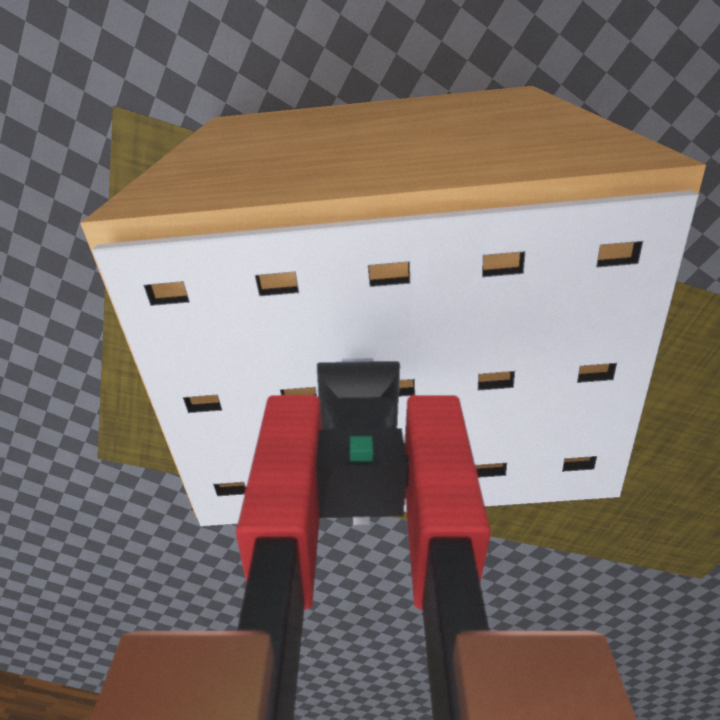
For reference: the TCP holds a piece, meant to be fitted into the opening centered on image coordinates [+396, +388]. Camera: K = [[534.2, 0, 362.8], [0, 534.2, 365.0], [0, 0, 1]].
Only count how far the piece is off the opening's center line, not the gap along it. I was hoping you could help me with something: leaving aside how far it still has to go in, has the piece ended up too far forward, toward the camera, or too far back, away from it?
forward
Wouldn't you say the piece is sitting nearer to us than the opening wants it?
Yes
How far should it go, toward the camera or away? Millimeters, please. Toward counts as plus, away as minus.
-9.2 mm
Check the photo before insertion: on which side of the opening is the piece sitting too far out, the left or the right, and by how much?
The left, 9.1 mm
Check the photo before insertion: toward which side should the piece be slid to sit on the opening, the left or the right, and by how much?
The right, 9.1 mm
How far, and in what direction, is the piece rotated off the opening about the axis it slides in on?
5 degrees clockwise
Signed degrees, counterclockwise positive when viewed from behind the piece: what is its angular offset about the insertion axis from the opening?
-5
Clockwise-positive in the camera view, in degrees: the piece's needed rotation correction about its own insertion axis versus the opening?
-5°
